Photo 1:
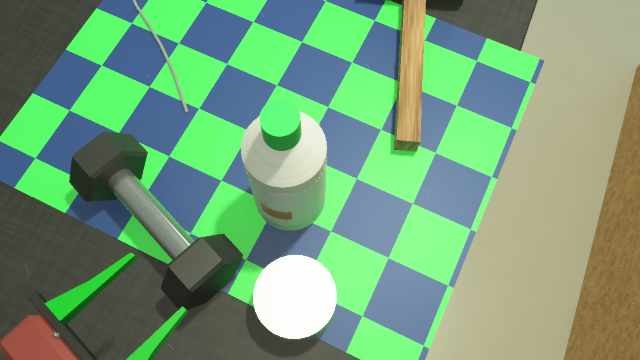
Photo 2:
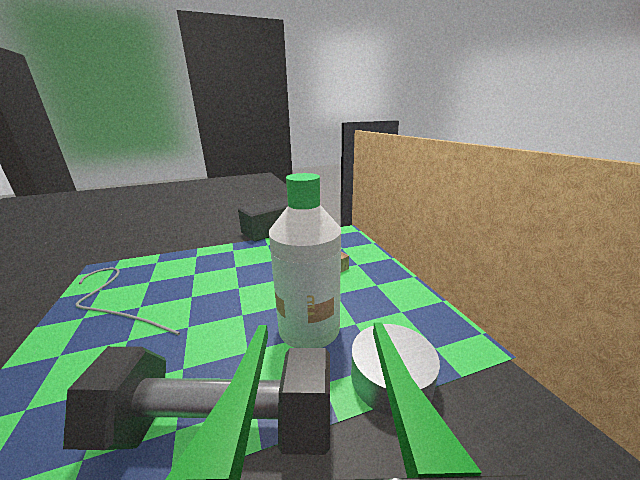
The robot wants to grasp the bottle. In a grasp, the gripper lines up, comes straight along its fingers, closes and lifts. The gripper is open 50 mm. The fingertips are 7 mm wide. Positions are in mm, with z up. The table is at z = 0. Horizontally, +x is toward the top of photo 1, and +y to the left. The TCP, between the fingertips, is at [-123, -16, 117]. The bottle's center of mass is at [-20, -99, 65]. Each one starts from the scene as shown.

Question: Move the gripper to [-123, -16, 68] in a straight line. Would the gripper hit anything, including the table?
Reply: No

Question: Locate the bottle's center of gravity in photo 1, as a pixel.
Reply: [286, 170]

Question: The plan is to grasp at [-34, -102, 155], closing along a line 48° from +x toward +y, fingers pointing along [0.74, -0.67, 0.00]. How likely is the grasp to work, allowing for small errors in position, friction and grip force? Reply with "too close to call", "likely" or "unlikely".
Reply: unlikely

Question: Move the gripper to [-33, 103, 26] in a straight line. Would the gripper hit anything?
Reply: No
